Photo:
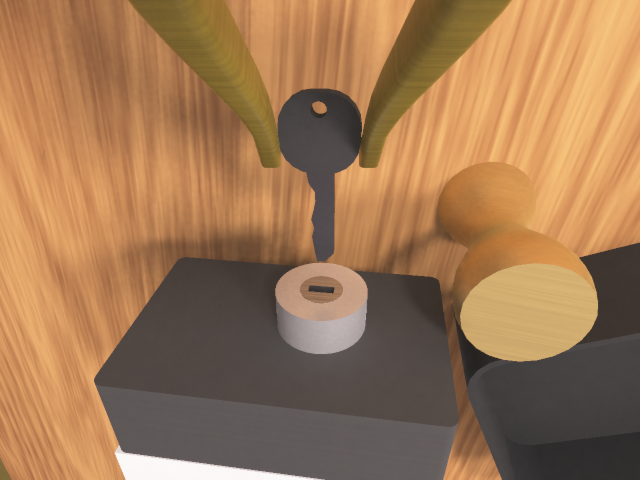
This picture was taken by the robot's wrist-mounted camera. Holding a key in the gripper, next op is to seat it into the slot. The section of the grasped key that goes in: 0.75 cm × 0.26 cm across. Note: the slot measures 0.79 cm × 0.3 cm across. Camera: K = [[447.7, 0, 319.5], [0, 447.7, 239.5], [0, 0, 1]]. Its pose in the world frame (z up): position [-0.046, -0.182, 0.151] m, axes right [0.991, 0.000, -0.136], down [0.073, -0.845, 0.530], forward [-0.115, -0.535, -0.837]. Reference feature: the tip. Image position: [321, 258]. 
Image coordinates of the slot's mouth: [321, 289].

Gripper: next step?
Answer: It's lined up and straight, so push it straight in.
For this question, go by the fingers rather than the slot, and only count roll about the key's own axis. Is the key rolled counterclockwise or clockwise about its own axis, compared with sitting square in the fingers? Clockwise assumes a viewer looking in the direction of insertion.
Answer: Clockwise
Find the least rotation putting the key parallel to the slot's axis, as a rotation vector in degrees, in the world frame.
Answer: [0, 0, -1]
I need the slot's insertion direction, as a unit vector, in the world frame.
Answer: [0.00, -1.00, 0.00]
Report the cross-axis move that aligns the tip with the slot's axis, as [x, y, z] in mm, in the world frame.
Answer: [0.0, 0.0, -0.2]
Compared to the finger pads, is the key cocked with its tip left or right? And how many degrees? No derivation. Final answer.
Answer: 1° right
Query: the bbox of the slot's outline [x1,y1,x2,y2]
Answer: [308, 285, 334, 293]
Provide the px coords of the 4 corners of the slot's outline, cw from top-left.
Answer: [309, 285], [334, 287], [333, 293], [308, 291]
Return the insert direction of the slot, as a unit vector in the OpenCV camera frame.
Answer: [0.00, 0.84, 0.53]
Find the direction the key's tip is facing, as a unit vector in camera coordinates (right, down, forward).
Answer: [0.01, 0.84, 0.54]
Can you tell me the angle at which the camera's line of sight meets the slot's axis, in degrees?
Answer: 51
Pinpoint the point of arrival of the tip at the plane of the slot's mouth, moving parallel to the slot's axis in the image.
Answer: [321, 289]
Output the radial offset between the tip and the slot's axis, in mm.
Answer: 0.2
